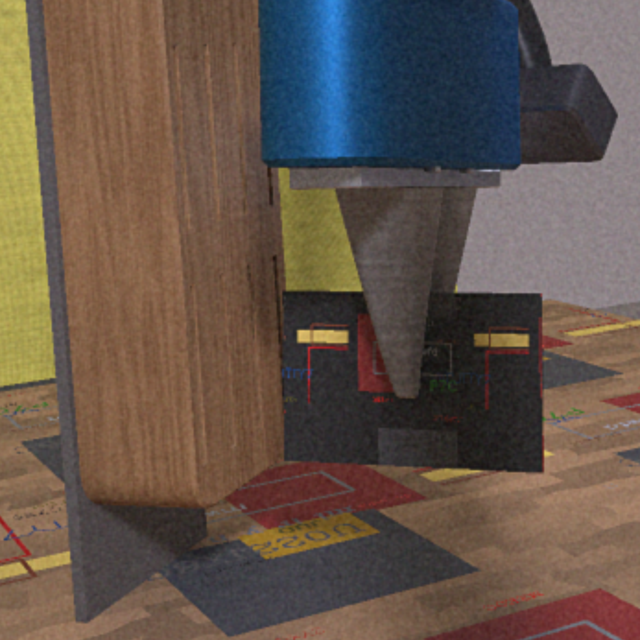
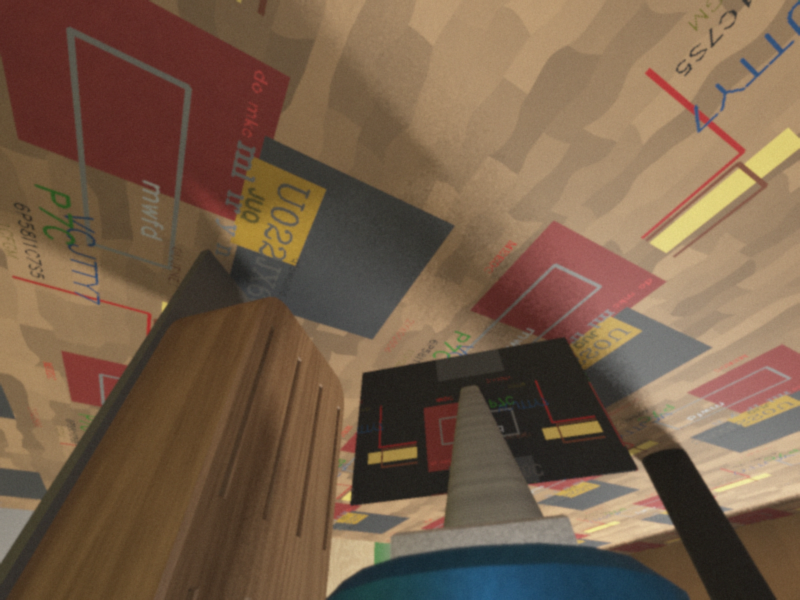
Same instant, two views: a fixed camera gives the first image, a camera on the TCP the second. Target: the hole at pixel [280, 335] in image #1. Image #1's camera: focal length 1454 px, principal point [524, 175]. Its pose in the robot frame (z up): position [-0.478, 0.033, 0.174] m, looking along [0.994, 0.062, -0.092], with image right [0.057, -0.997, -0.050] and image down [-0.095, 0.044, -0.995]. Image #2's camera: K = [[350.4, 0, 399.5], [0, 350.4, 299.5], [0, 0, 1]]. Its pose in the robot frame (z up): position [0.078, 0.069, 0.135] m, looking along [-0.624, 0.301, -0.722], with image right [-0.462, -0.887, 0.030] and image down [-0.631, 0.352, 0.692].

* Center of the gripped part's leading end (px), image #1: [283, 375]
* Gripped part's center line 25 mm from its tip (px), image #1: [355, 377]
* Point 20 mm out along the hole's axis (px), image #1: [334, 335]
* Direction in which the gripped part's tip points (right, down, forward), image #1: [-0.96, 0.01, 0.29]
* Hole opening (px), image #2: [253, 396]
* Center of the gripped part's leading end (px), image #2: [357, 428]
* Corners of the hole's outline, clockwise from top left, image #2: [272, 326], [275, 330], [225, 497], [219, 494]
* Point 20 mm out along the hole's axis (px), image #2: [314, 384]
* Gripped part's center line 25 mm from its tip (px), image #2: [422, 418]
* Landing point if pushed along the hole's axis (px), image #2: [312, 436]
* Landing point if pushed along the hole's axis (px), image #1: [230, 374]
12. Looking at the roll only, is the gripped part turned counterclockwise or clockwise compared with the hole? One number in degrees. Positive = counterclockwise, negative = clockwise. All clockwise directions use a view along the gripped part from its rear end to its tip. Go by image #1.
-6.2
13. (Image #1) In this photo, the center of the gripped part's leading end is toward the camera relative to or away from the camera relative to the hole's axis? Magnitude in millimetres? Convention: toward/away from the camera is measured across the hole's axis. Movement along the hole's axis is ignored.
Toward, 37.0 mm
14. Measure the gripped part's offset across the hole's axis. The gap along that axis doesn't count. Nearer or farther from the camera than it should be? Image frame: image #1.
nearer
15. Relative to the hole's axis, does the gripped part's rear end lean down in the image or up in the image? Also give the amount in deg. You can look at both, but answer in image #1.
Down, 0.9°
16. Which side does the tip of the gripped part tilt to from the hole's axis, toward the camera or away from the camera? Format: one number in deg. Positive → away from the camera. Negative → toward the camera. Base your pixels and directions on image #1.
1.9
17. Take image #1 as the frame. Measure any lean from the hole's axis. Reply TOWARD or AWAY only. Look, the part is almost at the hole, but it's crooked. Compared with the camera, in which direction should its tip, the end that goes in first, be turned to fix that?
TOWARD
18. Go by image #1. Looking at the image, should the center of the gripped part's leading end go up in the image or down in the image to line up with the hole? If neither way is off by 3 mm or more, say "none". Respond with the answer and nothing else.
Up
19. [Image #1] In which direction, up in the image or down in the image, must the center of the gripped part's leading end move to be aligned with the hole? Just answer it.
Up
